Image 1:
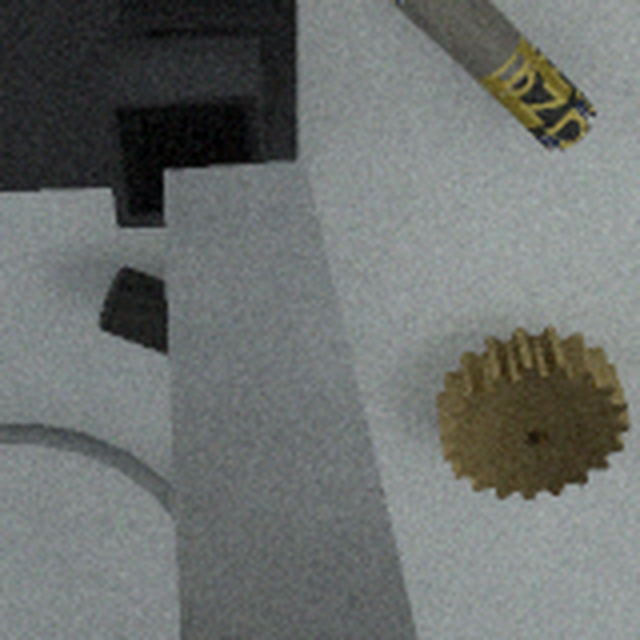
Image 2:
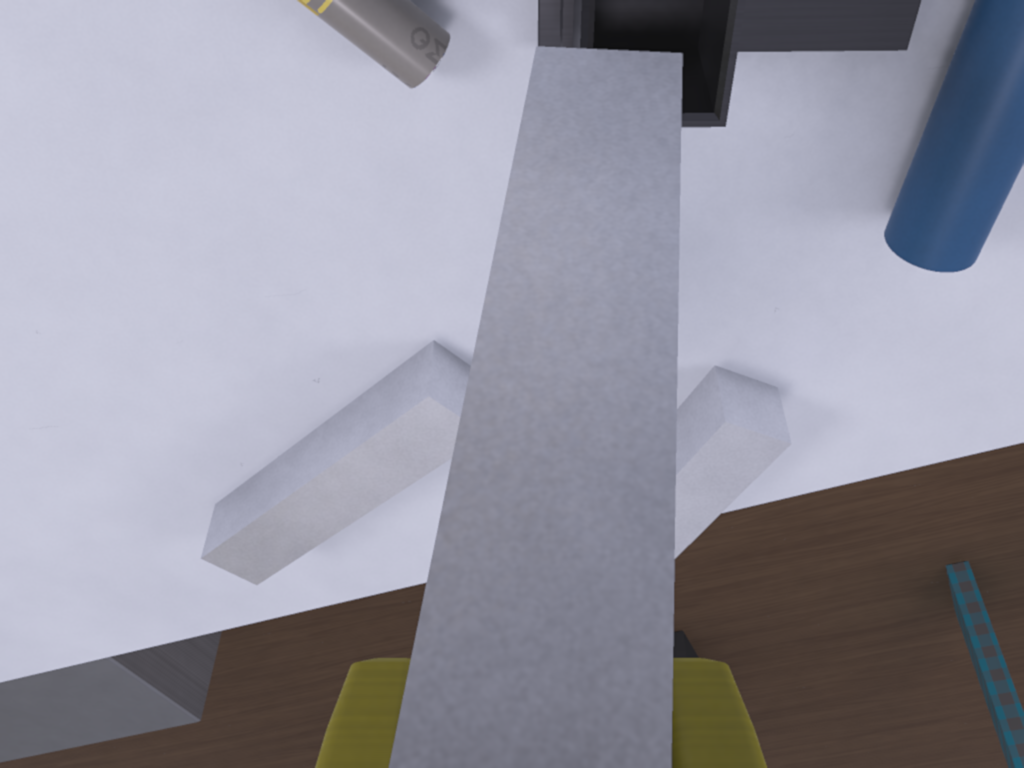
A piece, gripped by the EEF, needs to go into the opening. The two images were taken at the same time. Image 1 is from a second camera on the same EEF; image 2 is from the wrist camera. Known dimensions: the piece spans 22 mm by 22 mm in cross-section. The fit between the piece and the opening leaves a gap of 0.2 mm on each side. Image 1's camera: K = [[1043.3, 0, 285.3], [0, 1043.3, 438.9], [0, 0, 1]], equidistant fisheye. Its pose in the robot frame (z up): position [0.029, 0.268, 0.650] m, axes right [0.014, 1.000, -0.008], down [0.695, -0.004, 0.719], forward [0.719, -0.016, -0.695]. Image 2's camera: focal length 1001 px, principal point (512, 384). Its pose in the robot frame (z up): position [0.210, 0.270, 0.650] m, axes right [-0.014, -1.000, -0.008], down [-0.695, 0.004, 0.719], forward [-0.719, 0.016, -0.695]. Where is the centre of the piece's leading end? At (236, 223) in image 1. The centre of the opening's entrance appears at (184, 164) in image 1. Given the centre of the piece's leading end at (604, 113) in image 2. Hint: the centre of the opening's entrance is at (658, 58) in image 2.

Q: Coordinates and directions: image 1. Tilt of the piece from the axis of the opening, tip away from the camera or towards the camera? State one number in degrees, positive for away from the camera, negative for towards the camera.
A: +3
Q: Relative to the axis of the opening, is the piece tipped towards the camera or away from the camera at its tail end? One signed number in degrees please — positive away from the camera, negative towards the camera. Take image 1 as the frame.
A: -3
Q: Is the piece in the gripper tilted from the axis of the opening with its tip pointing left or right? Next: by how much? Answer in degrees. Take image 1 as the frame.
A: Left, 6°
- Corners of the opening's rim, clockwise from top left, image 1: (115, 112), (244, 108), (249, 215), (128, 218)
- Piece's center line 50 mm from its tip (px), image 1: (264, 434)
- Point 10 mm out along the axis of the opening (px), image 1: (179, 194)
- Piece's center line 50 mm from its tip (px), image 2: (581, 335)
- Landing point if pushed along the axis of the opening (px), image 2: (598, 56)
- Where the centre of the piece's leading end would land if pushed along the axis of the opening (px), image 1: (241, 166)
